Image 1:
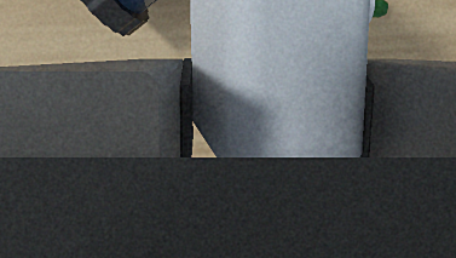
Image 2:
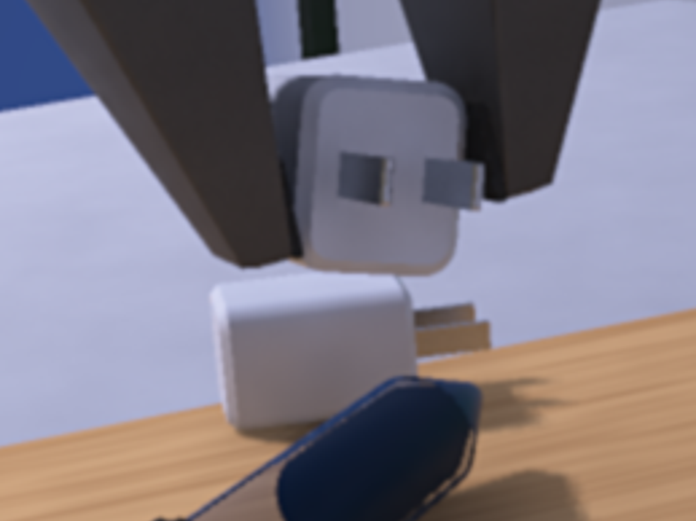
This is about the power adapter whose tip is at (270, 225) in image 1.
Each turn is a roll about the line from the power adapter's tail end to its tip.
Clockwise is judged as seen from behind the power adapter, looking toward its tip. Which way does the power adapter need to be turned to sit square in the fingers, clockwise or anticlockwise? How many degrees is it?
clockwise, 18°
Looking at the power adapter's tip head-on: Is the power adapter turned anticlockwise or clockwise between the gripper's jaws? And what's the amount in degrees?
clockwise, 18°
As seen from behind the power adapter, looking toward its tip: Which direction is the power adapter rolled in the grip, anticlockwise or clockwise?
anticlockwise
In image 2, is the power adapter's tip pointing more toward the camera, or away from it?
toward
